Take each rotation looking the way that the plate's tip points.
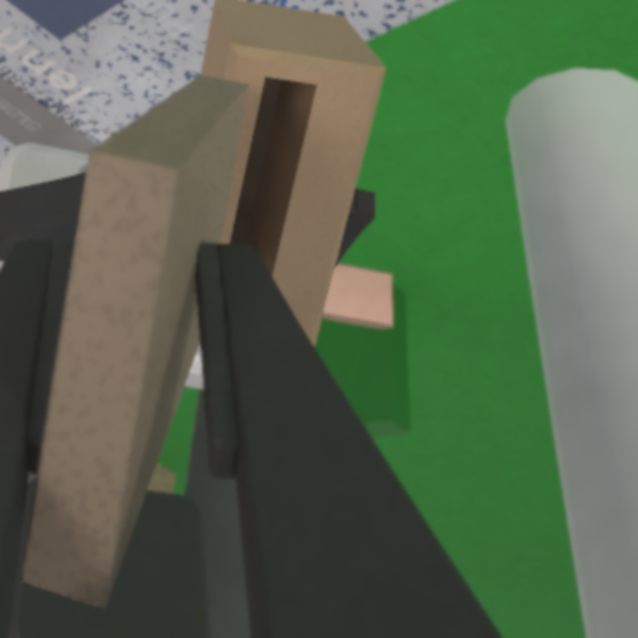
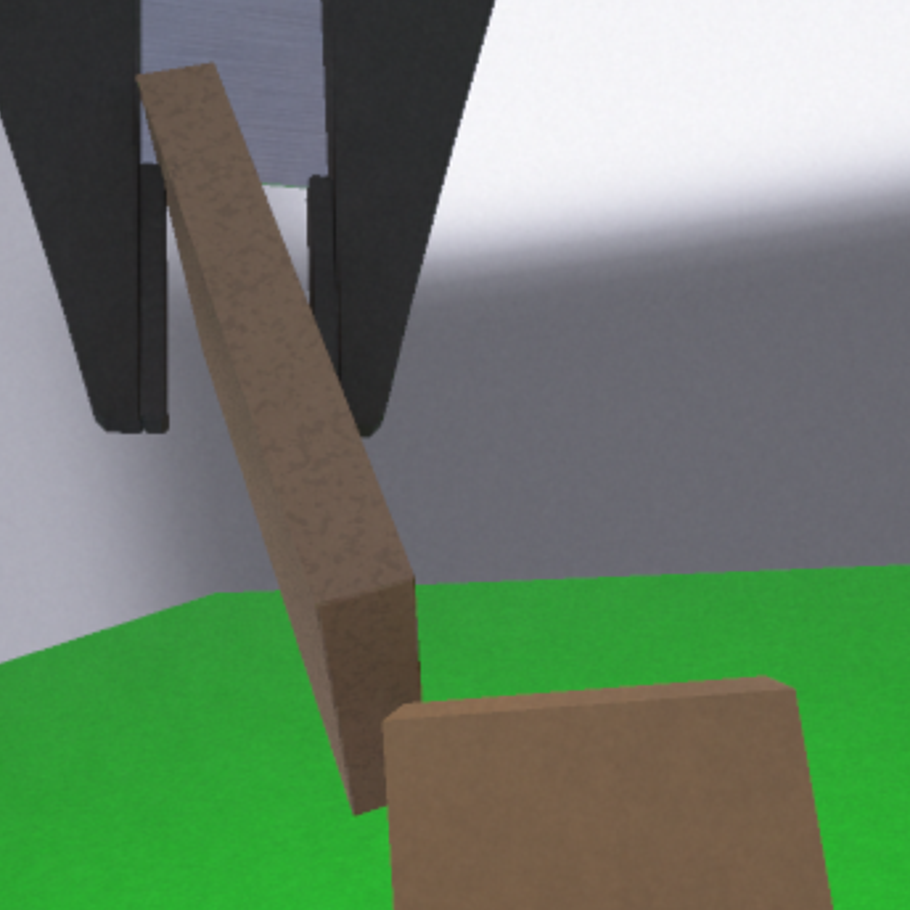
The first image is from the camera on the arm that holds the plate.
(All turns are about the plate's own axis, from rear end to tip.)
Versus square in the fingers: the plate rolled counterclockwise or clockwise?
Clockwise
